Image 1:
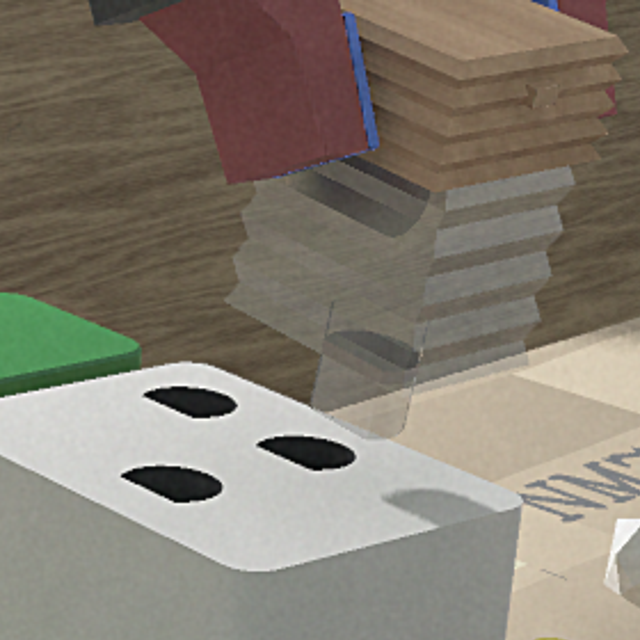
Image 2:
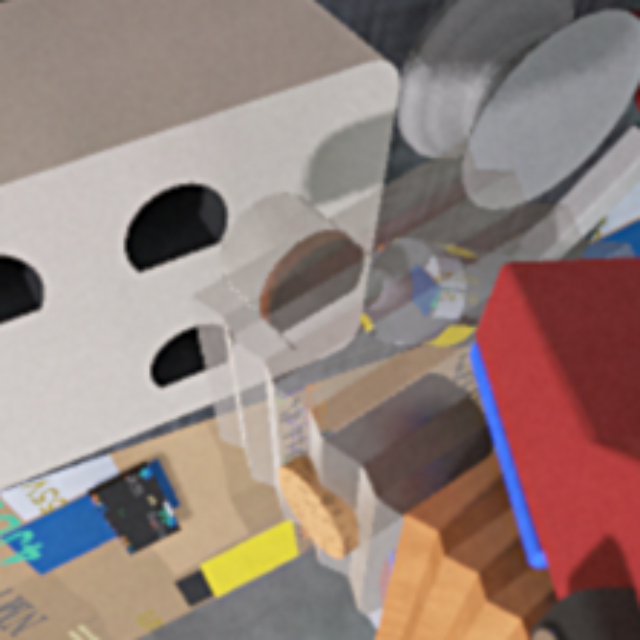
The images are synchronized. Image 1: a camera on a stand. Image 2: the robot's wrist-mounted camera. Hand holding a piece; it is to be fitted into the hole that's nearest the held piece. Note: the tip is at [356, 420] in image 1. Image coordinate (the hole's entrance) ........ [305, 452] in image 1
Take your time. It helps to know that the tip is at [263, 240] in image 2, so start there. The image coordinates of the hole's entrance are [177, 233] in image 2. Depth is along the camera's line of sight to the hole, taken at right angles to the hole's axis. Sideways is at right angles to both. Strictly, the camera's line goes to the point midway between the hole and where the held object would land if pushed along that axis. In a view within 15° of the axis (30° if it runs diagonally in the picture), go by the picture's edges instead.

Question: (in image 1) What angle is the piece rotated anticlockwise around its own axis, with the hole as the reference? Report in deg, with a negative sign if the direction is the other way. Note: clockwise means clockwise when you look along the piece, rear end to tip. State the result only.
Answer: 3.9
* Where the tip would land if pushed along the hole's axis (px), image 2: [237, 206]
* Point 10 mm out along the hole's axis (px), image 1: [311, 388]
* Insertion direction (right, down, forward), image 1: [-0.04, 0.93, 0.37]
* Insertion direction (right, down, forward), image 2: [-0.41, -0.73, 0.55]
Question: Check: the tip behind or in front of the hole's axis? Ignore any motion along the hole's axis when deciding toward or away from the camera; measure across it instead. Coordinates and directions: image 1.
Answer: In front
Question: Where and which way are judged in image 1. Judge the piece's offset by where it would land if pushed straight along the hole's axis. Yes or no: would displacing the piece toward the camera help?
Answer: No
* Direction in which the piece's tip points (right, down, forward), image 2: [-0.53, -0.67, 0.53]
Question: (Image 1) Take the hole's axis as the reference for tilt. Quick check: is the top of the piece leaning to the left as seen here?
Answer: No.
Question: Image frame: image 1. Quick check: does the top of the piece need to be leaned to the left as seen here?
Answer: Yes.
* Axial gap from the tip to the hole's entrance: 7.7 mm
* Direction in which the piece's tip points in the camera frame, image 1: [-0.13, 0.88, 0.46]
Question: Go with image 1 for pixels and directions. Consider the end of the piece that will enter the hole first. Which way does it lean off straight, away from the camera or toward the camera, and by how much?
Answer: Away from the camera, 5.0°
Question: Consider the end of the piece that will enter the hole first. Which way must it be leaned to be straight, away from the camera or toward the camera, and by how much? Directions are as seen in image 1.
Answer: Toward the camera, 5.0°
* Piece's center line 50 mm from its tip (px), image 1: [428, 93]
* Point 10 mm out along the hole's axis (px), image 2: [209, 280]
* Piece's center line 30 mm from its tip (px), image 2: [427, 391]
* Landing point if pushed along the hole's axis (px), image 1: [351, 469]
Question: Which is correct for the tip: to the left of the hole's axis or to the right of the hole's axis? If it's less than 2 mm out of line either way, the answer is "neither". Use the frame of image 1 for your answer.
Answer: Right
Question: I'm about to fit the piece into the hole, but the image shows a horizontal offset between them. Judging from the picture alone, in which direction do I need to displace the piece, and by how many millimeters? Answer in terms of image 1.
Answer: Left, 6.9 mm.
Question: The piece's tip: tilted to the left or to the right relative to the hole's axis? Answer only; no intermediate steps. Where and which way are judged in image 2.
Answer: Left
